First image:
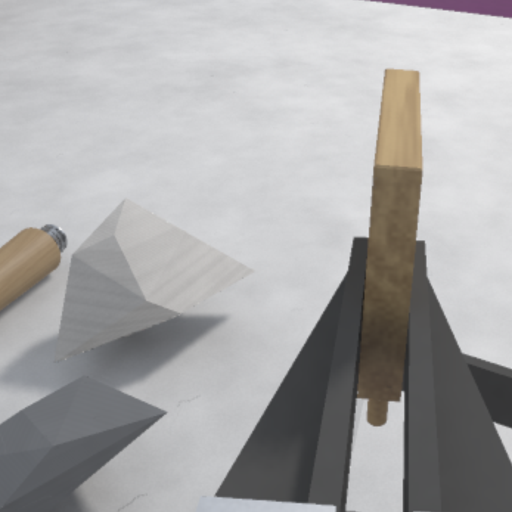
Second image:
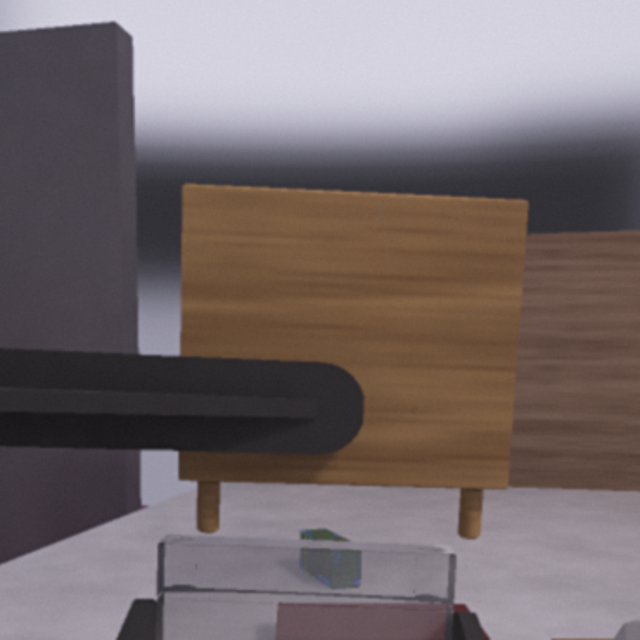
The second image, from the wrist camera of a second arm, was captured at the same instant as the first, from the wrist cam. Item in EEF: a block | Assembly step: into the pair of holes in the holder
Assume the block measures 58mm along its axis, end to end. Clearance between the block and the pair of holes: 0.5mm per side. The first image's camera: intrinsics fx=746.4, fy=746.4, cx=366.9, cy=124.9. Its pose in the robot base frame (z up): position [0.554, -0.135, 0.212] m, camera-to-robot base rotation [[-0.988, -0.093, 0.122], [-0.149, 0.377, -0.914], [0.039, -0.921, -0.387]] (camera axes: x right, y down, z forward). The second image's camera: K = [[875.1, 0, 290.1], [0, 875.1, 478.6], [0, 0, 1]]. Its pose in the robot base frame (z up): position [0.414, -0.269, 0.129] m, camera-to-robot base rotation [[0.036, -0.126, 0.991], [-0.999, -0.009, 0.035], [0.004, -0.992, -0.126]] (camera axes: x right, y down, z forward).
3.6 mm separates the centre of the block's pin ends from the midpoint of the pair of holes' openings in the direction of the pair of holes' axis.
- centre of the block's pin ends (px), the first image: (380, 347)
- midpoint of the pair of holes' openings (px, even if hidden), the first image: (337, 372)
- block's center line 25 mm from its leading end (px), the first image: (388, 252)
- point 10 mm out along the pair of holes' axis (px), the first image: (338, 335)
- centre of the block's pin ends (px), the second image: (339, 534)
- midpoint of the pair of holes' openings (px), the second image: (306, 543)
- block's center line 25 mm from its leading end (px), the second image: (345, 393)
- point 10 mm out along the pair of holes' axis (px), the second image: (308, 491)
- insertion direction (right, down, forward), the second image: [-0.04, 0.99, 0.12]
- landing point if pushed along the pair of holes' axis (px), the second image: (338, 554)
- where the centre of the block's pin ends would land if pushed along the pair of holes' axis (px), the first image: (380, 360)

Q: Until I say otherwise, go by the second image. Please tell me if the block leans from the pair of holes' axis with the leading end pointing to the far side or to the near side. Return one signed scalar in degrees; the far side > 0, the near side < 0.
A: +1

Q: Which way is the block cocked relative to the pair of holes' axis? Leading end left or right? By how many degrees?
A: 0 deg

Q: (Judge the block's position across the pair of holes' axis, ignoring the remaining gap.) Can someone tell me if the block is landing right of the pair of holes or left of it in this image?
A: It's landing right of it.

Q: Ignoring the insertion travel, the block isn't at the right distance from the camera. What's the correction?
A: Move it farther from the camera.

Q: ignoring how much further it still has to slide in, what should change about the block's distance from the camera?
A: make it farther

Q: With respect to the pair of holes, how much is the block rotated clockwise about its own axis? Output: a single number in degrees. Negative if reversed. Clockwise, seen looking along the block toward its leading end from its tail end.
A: -5

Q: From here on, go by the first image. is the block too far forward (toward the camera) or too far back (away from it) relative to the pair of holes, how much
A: too far back, 5 mm

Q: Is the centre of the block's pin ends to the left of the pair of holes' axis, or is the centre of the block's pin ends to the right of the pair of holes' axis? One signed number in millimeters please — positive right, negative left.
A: +10

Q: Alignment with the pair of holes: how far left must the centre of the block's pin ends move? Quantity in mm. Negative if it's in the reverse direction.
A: +10
